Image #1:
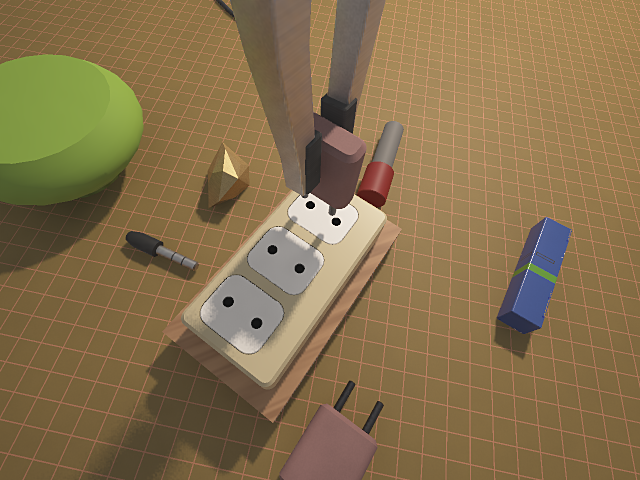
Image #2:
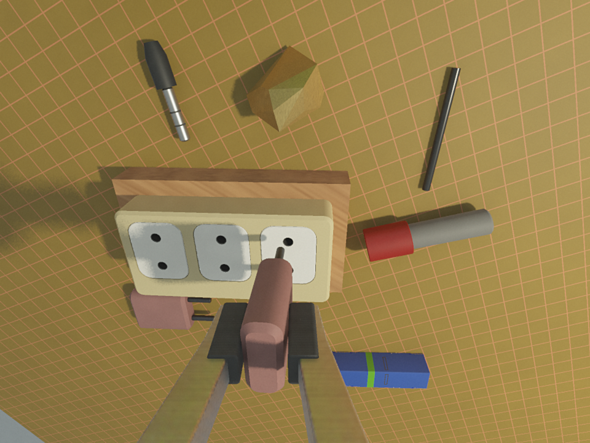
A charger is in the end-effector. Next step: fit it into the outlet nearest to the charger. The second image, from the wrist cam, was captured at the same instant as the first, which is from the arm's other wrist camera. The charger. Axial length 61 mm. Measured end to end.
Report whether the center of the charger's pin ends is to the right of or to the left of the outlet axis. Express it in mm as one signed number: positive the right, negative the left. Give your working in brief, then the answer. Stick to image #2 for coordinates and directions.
Tip at (281, 264), outlet at (288, 256)
Gap along the axis ≈ 11.7 mm
Pushed straight in, it lands at (283, 252)
Its miss has a component of 5.6 px to the left
Scale that way ≈ 1.8 px/mm
Offset = 5.6 / 1.8 = 3.1 mm
So: -3.1
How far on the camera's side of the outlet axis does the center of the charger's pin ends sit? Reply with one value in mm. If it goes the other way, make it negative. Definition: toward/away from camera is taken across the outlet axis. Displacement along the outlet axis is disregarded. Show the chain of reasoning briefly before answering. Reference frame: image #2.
Image #2: tip at (281, 264), outlet at (288, 256)
Image #1: tip at (318, 204), outlet at (323, 213)
Let g be the gap along the axis, d the offset away from image #2's camera, and s the offset to the right in image #2
s ≈ -3.1 mm
In image #2 it looks 4.8 mm out along the axis: 0.57 g + 0.82 d + 0.01 s = 4.8
In image #1 it looks 4.7 mm out along the axis: 0.5 g - 0.5 d + 0.71 s = 4.7
Solving: g = 11.6 mm, d = -2.2 mm
So: 2.2
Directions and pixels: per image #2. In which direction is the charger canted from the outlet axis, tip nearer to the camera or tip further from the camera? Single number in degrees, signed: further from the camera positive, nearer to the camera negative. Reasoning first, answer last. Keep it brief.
Tip at (281, 264)
50 mm back along its center line: (266, 341)
If it were straight, that would be at (268, 341)
The difference has a component of 0.2 px further from the camera
At about 1.8 px/mm, that's 0.2 / 1.8 = 0.1 mm
Its back end leans asin(0.1 / 50) = 0° that way
So: 0
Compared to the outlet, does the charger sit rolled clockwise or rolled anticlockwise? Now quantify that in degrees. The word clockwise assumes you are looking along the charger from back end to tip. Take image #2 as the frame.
0°
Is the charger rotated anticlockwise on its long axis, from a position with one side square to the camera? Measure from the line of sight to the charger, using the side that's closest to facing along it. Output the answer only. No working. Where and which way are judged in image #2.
yes
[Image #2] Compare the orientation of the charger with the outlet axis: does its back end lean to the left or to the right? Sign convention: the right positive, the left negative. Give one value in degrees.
-1
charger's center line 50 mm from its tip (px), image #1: (324, 147)
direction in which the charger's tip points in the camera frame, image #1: [-0.07, 0.45, 0.89]
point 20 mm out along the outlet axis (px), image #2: (285, 279)
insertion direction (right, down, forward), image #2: [0.06, -0.47, 0.88]
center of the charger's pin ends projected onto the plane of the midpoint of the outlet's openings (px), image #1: (317, 214)
